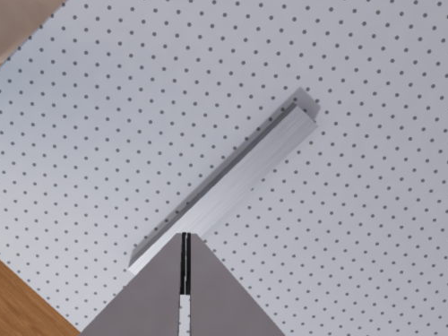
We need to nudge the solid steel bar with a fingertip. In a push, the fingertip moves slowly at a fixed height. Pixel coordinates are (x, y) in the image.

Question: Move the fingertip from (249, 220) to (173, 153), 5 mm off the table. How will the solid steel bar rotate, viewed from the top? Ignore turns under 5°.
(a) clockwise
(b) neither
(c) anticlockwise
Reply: c
